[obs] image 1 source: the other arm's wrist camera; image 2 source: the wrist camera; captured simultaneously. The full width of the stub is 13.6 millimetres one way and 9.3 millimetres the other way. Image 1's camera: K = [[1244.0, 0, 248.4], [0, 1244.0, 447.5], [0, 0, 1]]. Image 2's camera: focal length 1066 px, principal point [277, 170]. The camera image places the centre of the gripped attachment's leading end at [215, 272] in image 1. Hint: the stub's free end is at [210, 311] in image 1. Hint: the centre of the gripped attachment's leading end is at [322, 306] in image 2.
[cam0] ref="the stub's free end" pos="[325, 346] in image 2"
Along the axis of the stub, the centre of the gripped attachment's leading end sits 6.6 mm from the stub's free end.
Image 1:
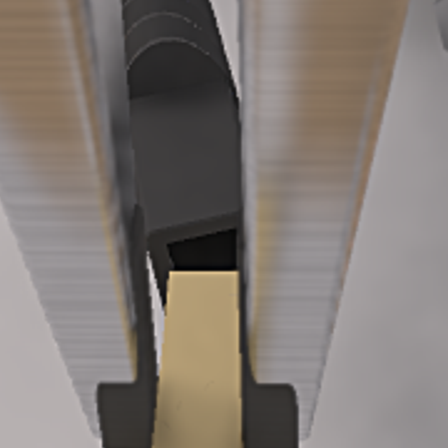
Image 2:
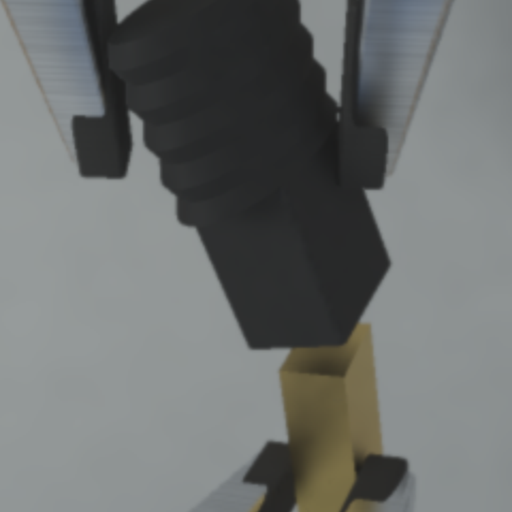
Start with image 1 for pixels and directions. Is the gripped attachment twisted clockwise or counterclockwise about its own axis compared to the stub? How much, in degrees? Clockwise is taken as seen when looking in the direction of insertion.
clockwise, 6°
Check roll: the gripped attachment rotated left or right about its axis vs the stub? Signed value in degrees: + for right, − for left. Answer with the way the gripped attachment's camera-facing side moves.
-6
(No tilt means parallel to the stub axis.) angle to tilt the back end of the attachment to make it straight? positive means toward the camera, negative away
-3°
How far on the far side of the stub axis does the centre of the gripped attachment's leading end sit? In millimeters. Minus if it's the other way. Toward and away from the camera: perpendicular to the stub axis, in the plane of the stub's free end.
-0.2
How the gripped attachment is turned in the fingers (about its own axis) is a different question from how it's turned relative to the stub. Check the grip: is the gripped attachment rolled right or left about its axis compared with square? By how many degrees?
left, 23°
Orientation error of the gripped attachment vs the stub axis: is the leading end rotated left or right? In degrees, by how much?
right, 13°
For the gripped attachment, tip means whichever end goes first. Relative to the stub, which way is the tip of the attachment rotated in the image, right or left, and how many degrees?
Right, 13 degrees
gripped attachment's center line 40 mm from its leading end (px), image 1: [164, 67]
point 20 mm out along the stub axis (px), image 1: [218, 203]
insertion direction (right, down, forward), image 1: [-0.03, 0.79, -0.61]
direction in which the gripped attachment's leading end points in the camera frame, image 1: [0.20, 0.82, -0.54]
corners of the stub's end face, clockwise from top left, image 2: [309, 318], [370, 323], [344, 377], [278, 370]
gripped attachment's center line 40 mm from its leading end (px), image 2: [214, 41]
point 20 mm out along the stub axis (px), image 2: [311, 218]
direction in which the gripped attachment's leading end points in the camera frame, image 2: [0.35, 0.86, 0.36]
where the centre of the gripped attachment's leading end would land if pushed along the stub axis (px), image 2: [327, 347]
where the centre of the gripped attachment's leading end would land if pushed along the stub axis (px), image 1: [212, 310]
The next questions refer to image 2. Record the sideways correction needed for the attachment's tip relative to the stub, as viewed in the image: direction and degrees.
Left, 14°
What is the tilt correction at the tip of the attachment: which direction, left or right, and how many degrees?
Left, 14°
